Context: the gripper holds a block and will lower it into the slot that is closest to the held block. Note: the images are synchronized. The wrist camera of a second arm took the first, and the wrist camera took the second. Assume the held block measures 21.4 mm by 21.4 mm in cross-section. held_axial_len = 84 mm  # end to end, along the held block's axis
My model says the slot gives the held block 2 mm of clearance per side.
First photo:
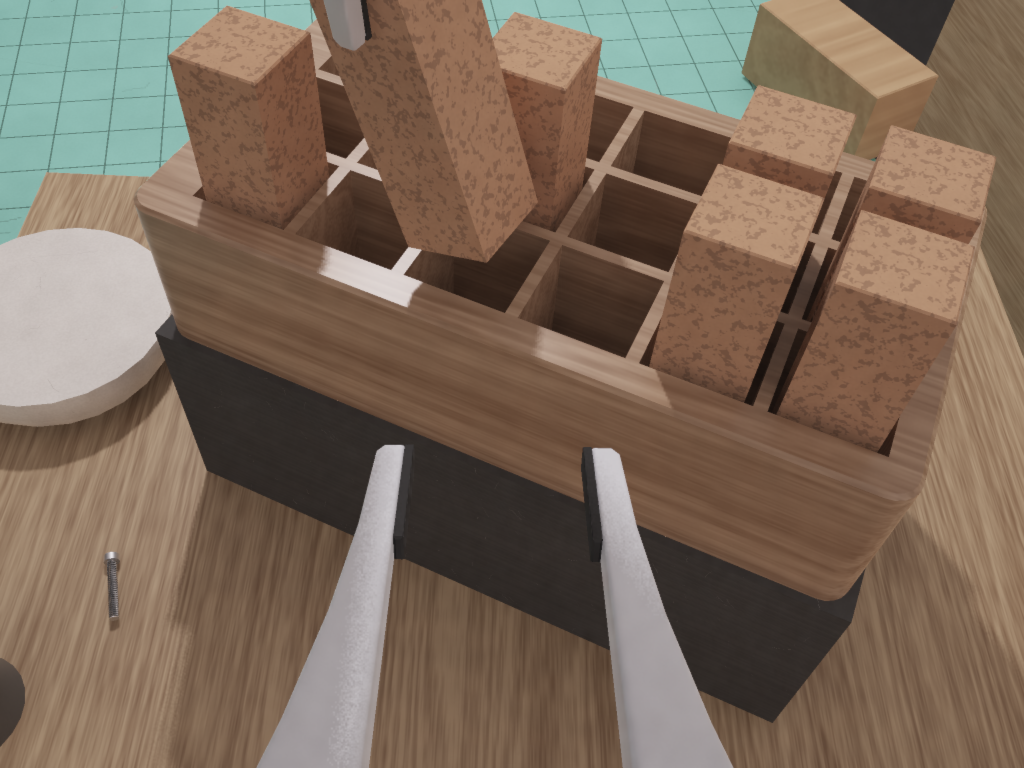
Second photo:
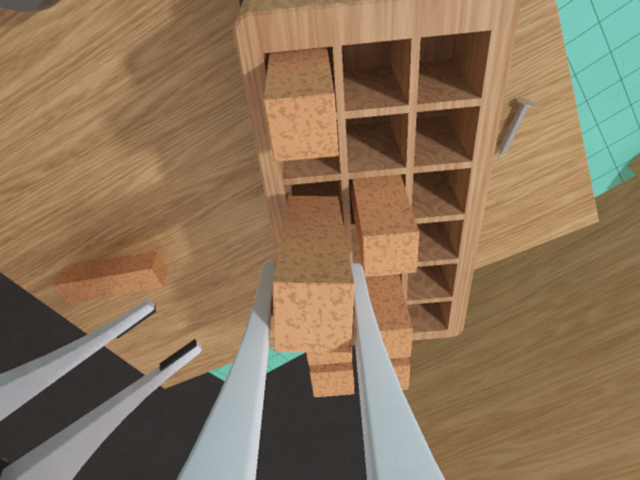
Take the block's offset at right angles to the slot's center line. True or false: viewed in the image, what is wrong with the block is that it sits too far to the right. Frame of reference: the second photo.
False
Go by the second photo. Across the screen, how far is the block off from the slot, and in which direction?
1 mm to the left
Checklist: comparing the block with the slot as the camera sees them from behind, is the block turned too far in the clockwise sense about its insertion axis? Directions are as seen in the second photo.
Yes
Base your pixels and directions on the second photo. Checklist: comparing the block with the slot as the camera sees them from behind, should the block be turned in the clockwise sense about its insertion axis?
No
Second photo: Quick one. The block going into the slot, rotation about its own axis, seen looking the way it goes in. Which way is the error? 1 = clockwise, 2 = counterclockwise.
1
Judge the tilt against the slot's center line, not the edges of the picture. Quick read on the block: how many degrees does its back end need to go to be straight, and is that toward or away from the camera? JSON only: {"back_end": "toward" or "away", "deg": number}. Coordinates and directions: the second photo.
{"back_end": "away", "deg": 19}
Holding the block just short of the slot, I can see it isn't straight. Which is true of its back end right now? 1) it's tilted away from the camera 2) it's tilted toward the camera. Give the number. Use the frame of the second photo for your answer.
2
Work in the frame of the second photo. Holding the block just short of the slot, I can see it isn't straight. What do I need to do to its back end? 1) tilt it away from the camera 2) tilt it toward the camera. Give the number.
1
